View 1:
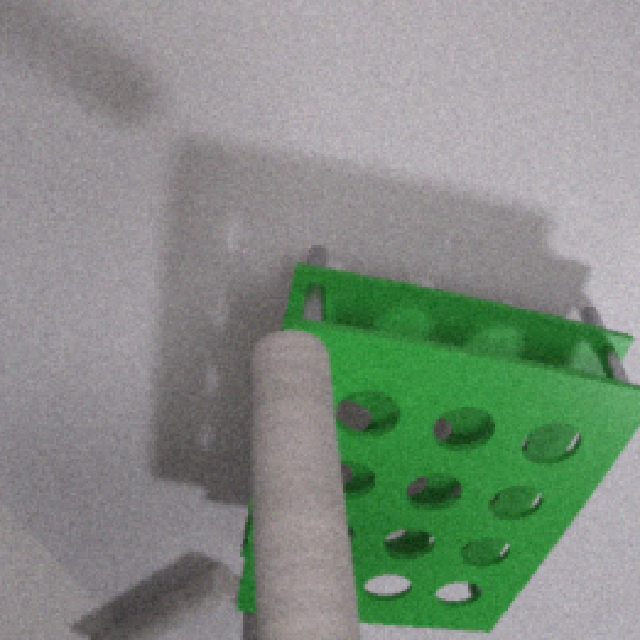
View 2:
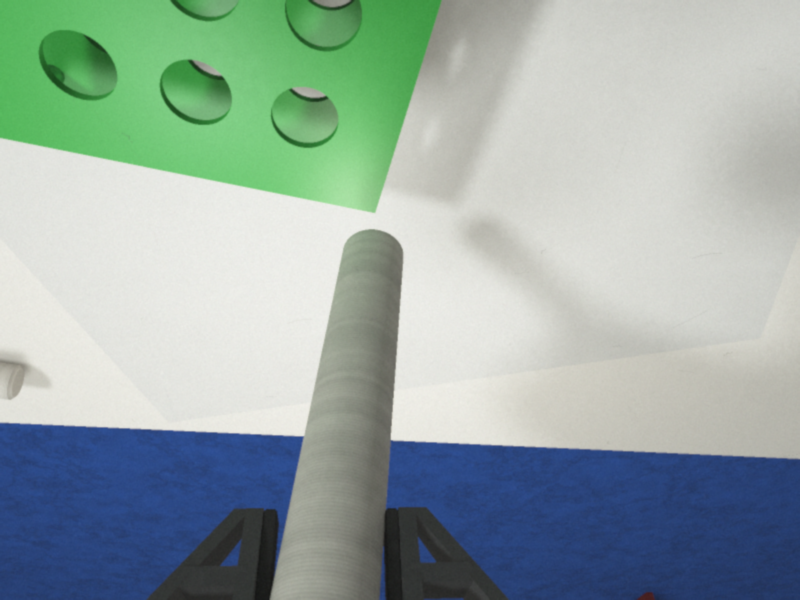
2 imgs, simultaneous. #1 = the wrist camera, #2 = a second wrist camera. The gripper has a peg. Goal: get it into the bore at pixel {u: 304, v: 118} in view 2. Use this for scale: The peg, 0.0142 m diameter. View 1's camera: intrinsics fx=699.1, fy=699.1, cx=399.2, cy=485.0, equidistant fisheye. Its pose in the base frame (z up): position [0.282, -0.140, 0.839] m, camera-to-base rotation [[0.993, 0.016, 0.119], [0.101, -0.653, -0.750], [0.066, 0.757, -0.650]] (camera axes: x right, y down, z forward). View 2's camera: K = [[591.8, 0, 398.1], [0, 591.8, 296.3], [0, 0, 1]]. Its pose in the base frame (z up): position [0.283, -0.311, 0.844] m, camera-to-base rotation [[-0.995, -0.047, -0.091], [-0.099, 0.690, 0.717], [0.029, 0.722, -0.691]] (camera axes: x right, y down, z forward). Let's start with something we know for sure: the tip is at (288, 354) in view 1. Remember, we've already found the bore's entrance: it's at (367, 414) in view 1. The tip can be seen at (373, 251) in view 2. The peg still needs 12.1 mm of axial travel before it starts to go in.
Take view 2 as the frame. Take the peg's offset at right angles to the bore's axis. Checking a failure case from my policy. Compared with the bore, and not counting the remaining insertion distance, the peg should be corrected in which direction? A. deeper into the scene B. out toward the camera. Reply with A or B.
B
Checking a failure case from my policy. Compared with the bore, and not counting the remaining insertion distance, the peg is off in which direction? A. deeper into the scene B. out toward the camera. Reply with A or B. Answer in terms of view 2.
A
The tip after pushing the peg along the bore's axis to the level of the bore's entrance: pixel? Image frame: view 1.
(291, 315)
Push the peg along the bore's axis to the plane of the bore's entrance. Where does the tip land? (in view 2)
(373, 218)
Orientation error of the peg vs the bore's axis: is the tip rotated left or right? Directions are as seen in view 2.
right
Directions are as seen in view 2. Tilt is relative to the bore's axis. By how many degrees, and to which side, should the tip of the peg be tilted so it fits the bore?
5° to the left
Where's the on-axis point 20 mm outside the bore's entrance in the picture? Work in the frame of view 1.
(371, 483)
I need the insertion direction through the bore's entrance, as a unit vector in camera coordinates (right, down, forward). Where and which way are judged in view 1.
[-0.07, -0.76, 0.65]
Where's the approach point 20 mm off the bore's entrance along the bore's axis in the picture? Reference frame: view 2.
(296, 172)
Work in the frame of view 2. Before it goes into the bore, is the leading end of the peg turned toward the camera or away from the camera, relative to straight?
away
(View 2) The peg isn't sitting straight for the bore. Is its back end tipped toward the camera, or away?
Toward
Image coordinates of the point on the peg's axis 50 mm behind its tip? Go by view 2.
(349, 422)
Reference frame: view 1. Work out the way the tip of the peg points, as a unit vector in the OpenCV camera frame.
[-0.14, -0.82, 0.56]
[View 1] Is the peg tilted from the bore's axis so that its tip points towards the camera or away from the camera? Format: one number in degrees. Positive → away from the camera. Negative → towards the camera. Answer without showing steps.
-6
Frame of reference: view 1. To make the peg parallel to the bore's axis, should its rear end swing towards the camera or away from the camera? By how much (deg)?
towards, 6 deg
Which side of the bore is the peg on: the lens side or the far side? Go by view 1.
the lens side
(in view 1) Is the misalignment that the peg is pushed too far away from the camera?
No
